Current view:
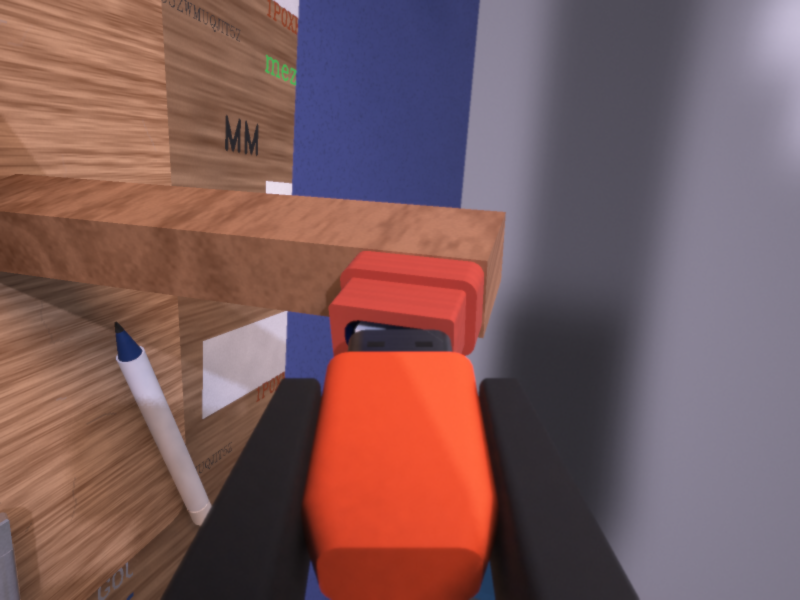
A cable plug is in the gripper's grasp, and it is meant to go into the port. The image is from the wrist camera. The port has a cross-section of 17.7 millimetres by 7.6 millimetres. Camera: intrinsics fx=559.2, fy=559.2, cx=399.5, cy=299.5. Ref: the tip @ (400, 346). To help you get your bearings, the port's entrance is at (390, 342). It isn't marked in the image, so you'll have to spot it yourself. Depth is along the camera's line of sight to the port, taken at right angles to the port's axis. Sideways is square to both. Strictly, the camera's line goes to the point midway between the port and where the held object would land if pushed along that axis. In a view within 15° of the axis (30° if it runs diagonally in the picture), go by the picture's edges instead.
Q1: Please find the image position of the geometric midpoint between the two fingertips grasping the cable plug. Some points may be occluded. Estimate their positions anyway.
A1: (400, 415)
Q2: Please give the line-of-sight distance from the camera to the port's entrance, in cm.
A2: 10.0 cm
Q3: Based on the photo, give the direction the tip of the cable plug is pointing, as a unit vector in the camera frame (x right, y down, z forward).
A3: [0.00, -0.50, 0.86]
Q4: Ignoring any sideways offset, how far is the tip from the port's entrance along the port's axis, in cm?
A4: 0.38 cm
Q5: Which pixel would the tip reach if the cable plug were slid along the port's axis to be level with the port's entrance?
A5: (406, 334)
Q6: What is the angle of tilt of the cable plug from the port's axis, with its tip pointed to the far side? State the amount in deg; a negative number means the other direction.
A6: +7
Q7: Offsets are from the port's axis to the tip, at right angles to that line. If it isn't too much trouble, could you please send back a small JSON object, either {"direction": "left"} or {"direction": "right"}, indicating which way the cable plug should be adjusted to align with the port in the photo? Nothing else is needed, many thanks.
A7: {"direction": "left"}
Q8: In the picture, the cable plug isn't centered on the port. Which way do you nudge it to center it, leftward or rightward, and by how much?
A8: Leftward, 1.8 mm
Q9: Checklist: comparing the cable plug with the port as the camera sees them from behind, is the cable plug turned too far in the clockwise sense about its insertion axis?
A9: Yes
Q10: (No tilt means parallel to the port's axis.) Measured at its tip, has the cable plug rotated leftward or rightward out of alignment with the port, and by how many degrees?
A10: Leftward, 15°
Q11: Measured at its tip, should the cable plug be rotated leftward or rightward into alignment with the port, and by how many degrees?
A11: Rightward, 15°
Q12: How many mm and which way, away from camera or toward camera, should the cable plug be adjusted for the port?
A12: 3.2 mm away from the camera.
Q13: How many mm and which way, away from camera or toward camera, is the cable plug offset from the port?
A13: 3.2 mm toward the camera.
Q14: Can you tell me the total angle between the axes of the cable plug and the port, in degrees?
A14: 17
